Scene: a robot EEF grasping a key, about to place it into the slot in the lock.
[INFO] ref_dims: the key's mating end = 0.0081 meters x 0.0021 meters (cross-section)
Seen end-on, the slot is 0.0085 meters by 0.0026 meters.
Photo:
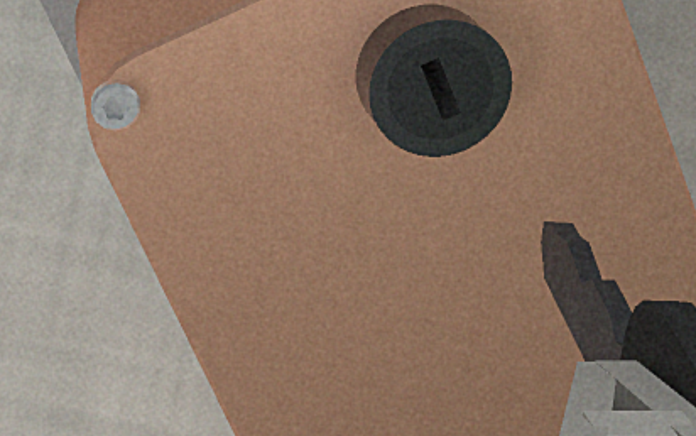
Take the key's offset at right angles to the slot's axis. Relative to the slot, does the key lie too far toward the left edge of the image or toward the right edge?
It lies too far toward the right edge.
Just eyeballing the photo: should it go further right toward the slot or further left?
It should go further left.
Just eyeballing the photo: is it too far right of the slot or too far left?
It's too far right.
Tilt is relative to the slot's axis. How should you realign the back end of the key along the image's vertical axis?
Tilt it up
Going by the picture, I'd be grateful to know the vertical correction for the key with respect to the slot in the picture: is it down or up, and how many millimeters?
Up, 3.3 mm
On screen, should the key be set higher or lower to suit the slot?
higher
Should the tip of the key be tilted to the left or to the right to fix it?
The tip should be tilted to the left.
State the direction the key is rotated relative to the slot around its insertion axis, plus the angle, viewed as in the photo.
clockwise, 25.0°
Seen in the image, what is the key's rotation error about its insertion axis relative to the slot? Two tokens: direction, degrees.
clockwise 25.0
